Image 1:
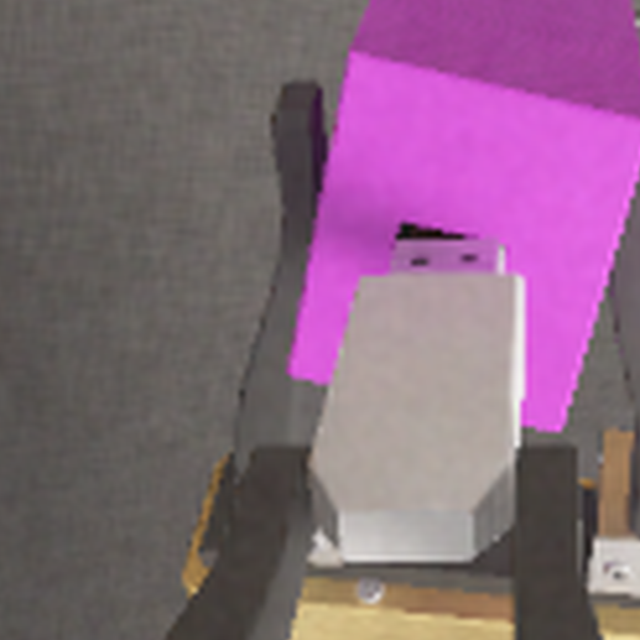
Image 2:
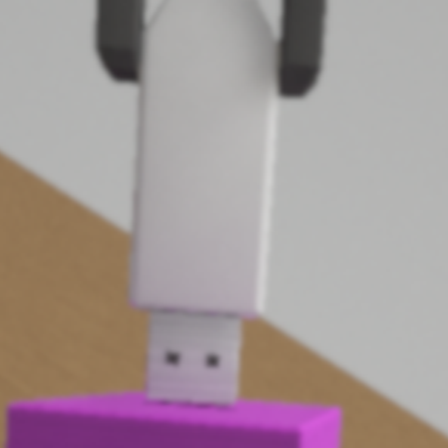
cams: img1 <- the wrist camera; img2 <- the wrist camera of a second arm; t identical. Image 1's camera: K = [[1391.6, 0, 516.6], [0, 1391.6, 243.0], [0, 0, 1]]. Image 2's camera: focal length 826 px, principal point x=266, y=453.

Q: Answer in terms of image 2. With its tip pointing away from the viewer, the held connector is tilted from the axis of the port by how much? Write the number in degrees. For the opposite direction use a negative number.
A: 0

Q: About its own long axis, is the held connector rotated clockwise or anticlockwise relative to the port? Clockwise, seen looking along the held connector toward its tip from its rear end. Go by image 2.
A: anticlockwise

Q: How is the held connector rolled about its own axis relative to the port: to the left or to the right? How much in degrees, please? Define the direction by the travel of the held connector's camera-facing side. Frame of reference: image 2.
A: 15° right
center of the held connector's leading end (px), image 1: x=449, y=255
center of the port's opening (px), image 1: x=449, y=252
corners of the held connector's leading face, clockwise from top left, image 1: x=395, y=238, x=500, y=236, x=502, y=271, x=398, y=273
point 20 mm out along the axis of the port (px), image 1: x=436, y=338
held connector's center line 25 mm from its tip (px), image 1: x=432, y=367
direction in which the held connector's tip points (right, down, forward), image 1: [0.02, -0.44, 0.90]
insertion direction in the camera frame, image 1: [0.02, -0.44, 0.90]
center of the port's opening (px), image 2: x=190, y=405
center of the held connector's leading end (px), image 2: x=190, y=401
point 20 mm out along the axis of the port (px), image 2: x=198, y=255
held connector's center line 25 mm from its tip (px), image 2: x=201, y=213
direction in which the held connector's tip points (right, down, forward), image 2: [-0.07, 0.99, 0.12]
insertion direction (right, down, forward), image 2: [-0.07, 0.99, 0.12]
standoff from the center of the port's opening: 0.5 mm
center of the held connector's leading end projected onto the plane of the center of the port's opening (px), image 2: x=190, y=405
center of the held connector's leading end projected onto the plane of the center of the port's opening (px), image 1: x=449, y=253
